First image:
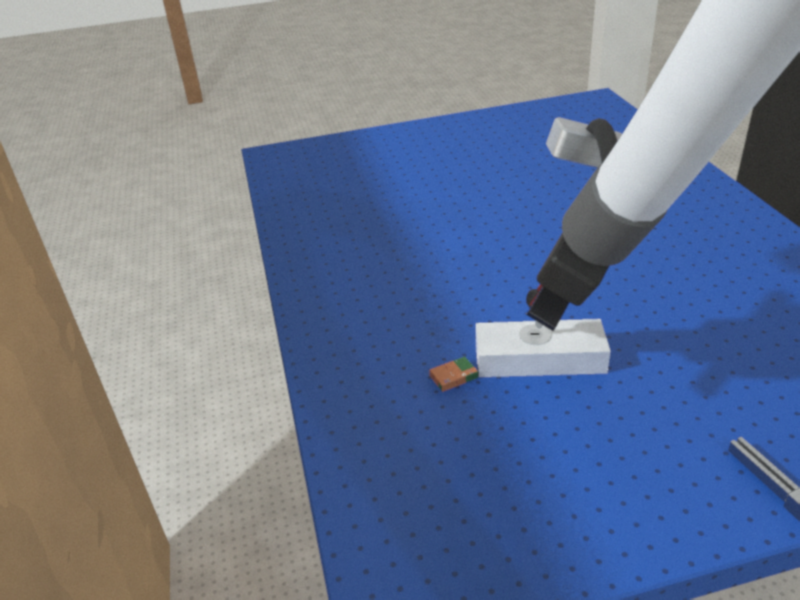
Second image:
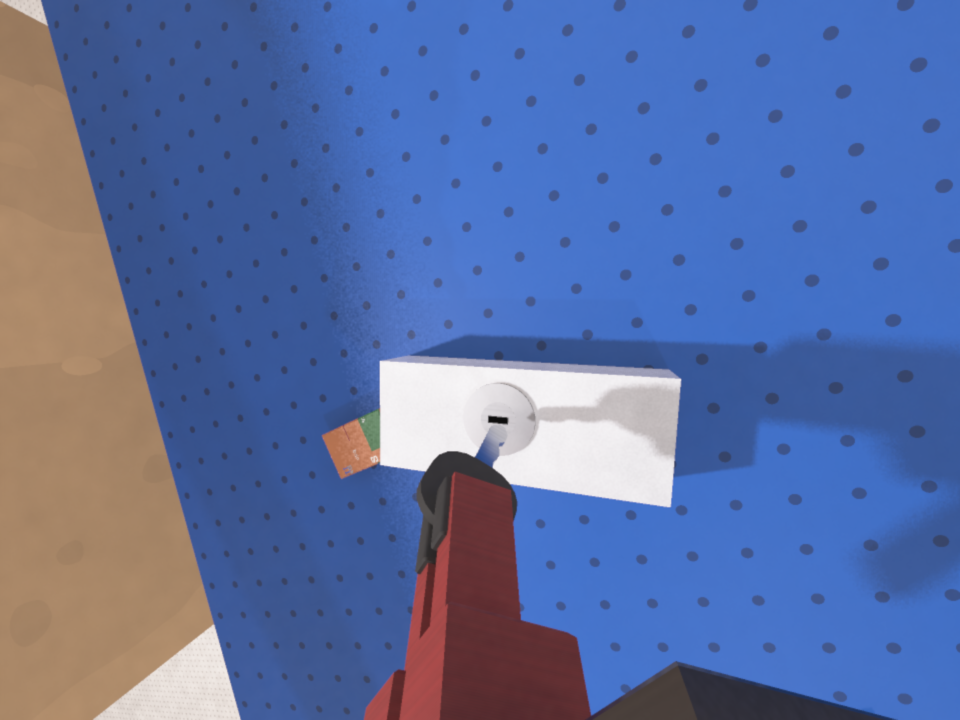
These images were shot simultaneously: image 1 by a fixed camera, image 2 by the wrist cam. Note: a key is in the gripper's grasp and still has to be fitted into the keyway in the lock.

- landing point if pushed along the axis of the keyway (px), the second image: [506, 422]
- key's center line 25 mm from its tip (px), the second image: [479, 473]
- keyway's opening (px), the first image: [534, 334]
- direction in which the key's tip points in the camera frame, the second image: [0.31, -0.38, 0.87]
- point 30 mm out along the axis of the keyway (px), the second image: [472, 444]

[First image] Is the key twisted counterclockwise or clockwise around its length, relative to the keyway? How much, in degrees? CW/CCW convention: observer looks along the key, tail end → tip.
clockwise, 30 degrees
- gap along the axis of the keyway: 7.7 mm

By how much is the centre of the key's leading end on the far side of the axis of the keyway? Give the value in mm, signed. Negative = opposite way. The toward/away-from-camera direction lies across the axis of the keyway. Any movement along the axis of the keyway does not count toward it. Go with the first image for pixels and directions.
-0.3
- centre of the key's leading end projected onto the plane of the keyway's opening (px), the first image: [538, 334]

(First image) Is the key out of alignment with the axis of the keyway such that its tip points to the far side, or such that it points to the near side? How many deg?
far side, 16 degrees

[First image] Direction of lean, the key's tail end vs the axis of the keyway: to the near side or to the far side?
near side
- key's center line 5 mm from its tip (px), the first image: [539, 324]
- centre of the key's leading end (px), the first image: [539, 327]
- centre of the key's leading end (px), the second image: [501, 428]

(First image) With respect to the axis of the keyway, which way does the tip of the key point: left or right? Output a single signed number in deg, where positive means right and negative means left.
-2
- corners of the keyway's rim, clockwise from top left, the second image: [487, 415], [508, 417], [508, 424], [487, 422]
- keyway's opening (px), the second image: [498, 420]

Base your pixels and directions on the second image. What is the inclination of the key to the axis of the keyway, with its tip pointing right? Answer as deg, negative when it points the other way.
1

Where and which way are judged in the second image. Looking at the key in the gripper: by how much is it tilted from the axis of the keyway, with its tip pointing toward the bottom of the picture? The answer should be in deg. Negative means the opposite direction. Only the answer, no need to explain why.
-16

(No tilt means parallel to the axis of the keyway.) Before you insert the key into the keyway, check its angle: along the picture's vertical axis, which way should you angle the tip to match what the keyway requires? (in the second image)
Down
